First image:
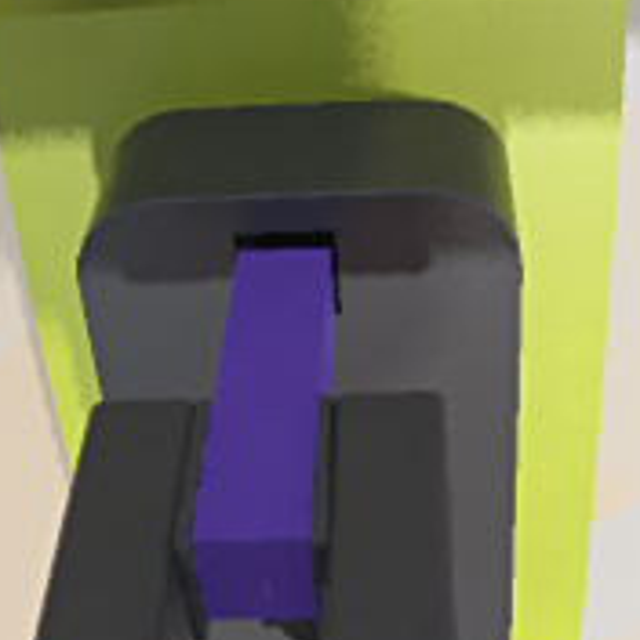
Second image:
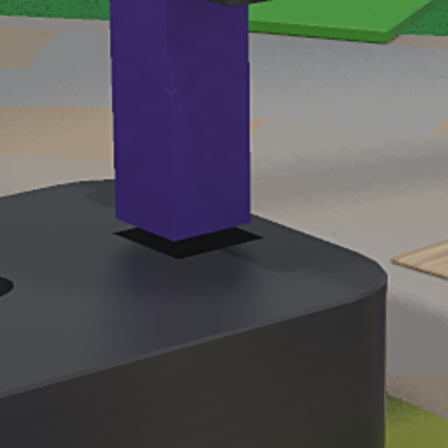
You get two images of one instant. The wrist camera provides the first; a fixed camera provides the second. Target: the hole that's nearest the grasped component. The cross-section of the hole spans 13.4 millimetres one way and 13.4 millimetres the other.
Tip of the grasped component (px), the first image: [287, 287]
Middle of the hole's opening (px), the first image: [287, 274]
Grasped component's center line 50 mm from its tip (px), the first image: [257, 562]
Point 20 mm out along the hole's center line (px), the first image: [277, 367]
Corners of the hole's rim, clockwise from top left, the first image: [232, 233], [335, 229], [341, 314], [242, 317]
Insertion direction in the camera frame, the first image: [-0.02, -0.66, 0.75]
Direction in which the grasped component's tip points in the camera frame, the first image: [-0.02, -0.65, 0.76]
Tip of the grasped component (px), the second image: [183, 220]
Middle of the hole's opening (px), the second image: [188, 235]
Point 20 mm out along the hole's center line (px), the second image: [185, 75]
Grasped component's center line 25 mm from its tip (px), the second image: [179, 17]
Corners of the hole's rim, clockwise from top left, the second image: [111, 233], [198, 212], [265, 237], [177, 259]
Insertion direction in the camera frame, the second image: [-0.01, 0.92, 0.40]
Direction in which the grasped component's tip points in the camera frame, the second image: [-0.02, 0.92, 0.40]
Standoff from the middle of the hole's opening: 2.1 mm
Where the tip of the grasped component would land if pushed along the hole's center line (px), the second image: [183, 236]
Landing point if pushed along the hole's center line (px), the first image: [288, 279]
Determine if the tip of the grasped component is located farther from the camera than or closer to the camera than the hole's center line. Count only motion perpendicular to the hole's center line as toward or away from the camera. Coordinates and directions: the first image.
Farther
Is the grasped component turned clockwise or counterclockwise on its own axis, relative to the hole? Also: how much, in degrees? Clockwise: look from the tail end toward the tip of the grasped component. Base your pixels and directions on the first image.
0 deg
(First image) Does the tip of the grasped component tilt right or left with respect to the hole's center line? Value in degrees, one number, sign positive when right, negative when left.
0
